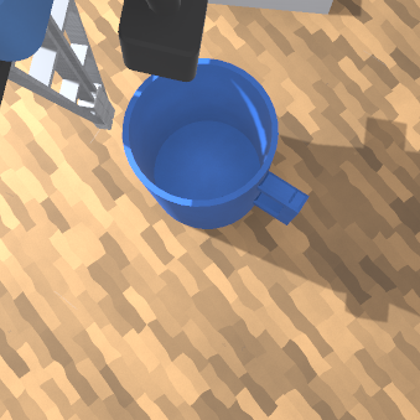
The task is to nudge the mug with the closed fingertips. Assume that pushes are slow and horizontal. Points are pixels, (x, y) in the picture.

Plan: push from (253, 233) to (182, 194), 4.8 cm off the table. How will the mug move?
It slides, and turns clockwise by about 35° (seen from above).

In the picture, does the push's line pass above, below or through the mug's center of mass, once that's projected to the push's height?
Below it

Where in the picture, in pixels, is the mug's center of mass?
(212, 163)

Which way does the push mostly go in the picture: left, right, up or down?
left
